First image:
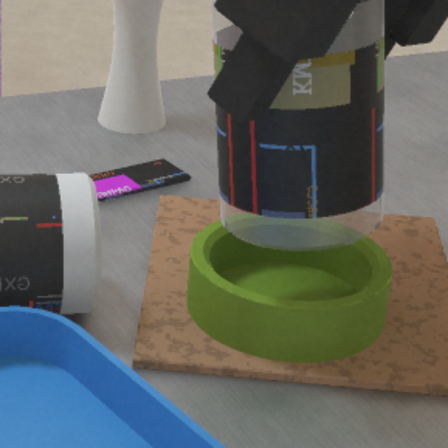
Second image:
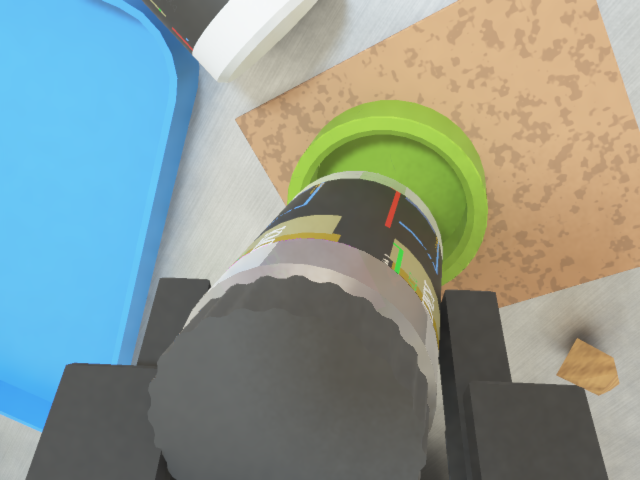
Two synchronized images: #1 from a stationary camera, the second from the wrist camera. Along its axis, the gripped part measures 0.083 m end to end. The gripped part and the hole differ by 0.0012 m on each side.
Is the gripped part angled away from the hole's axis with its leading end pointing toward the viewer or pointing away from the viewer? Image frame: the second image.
away

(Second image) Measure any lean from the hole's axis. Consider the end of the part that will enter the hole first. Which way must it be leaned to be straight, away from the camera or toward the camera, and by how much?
Toward the camera, 8°

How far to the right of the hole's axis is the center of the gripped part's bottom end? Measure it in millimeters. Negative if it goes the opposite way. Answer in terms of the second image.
-4.1

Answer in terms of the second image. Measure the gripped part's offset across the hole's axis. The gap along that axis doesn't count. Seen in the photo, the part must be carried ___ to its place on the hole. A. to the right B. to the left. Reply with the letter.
A

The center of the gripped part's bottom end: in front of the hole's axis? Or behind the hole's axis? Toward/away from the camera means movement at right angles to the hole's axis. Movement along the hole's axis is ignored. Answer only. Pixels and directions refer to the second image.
behind

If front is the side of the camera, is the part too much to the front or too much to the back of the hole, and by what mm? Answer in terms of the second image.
Too much to the back, 5.4 mm.

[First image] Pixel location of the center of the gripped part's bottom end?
[301, 221]

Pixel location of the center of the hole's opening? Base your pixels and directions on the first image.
[290, 255]

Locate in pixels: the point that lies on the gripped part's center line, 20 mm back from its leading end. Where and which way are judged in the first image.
[300, 157]

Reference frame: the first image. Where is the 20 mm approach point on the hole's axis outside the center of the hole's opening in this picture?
[297, 197]

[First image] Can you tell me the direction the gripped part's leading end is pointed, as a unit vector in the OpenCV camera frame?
[0.06, 0.94, 0.34]

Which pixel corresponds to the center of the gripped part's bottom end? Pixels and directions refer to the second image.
[358, 249]

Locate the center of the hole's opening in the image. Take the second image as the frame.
[383, 215]

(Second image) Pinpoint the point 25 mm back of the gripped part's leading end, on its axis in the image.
[343, 285]

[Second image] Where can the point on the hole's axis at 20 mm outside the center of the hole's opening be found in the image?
[374, 245]

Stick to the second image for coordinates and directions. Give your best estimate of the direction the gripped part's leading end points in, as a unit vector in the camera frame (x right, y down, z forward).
[0.21, -0.34, 0.92]

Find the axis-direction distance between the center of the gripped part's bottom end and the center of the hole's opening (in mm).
15.5

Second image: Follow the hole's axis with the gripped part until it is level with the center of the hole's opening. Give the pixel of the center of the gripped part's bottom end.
[366, 226]

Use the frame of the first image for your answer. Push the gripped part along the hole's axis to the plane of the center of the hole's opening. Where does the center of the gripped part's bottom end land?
[295, 266]
